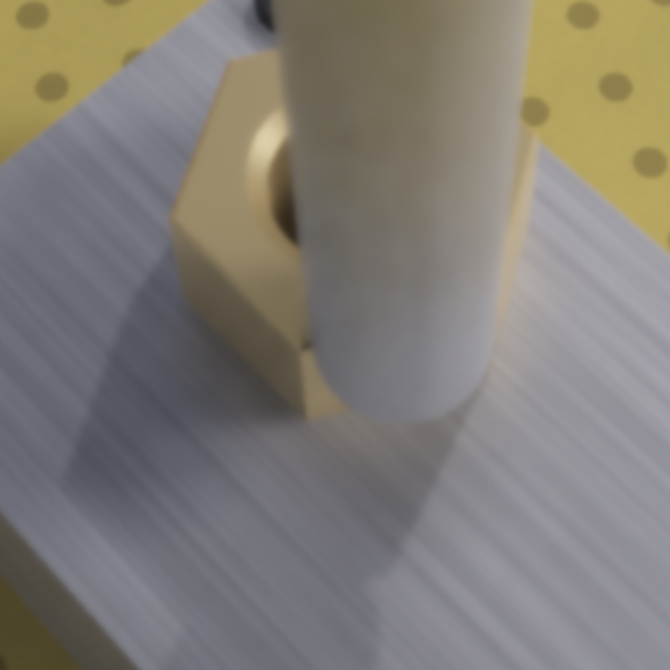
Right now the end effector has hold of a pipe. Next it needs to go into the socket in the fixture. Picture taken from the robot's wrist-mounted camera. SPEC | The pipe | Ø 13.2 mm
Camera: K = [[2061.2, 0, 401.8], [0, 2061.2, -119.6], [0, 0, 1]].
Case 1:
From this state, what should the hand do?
Tilt the pipe's upper end 4.0° to the far side, pivoting on its tip. Move the pipe 3.2 mm left and 13.1 mm to the far side. Then slide it straight in.
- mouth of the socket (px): [356, 175]
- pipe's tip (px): [402, 333]
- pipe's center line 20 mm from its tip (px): [402, 226]
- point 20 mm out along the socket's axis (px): [351, 37]
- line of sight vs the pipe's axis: 19.4°
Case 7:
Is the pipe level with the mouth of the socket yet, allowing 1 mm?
yes
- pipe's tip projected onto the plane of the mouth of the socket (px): [402, 336]
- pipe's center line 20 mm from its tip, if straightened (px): [402, 206]
